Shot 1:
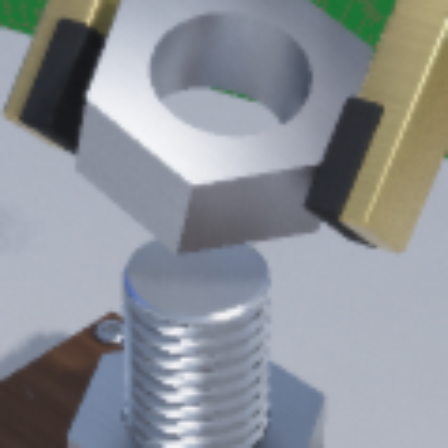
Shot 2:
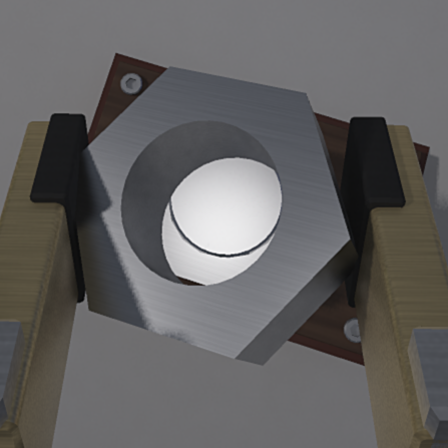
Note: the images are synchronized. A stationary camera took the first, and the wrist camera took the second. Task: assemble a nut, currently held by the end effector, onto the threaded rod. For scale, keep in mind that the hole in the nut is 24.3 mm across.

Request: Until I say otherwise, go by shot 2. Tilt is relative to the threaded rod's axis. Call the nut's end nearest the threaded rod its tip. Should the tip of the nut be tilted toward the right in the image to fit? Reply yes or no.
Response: no
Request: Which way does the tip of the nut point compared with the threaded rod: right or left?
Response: Right
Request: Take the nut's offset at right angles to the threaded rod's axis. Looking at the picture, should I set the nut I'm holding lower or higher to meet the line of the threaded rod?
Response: higher
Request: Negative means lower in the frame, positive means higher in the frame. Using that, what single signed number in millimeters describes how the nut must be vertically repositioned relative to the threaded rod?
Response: +6 mm
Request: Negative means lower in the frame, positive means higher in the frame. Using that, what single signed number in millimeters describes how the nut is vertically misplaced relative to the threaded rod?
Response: -6 mm
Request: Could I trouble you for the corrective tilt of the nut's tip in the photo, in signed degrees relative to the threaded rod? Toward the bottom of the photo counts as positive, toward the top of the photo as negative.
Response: -11°
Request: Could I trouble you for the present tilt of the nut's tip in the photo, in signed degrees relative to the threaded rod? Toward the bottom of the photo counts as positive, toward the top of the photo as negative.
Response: +11°
